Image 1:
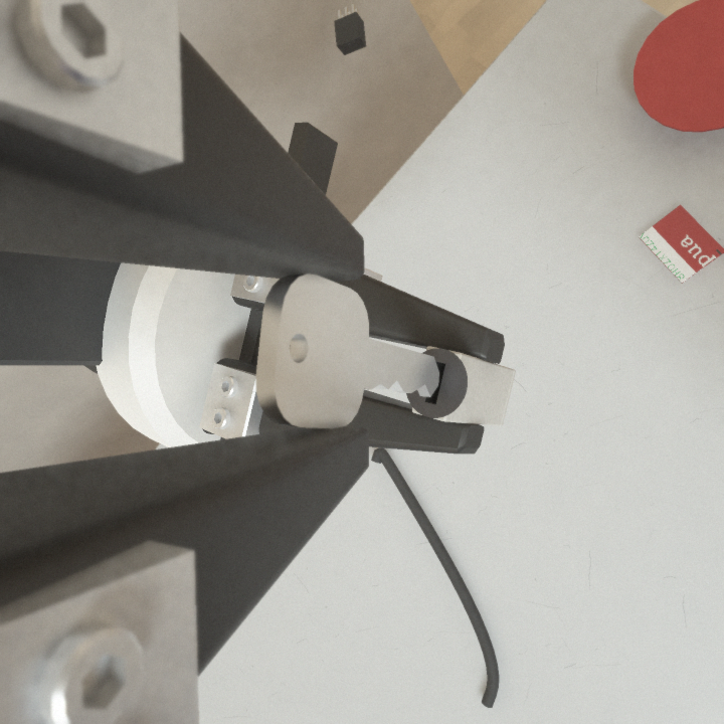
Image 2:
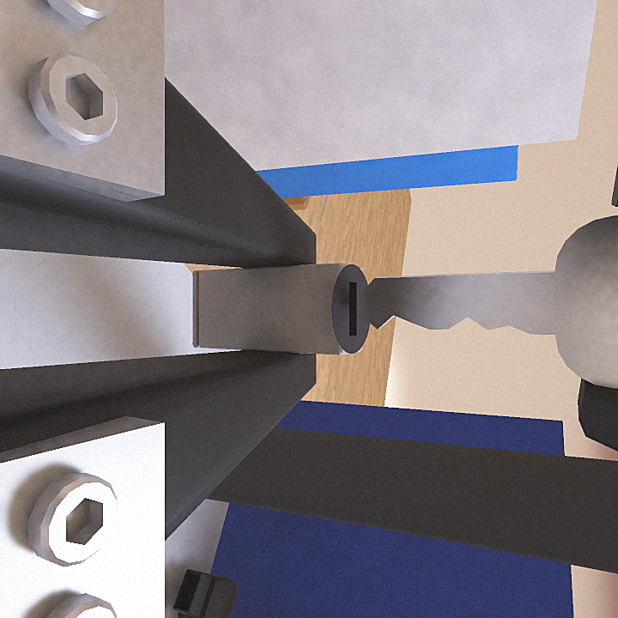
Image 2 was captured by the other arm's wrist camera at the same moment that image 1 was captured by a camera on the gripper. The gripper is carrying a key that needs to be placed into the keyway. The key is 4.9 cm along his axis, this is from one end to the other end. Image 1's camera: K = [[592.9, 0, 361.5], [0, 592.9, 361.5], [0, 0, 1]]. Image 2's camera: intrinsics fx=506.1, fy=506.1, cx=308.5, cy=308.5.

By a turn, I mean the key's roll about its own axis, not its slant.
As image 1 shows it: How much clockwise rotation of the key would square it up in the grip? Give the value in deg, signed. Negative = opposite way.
-3
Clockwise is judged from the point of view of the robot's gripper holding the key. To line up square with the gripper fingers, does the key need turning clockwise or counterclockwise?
counterclockwise
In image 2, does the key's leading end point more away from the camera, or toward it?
away
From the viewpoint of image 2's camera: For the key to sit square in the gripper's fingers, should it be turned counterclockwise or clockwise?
counterclockwise
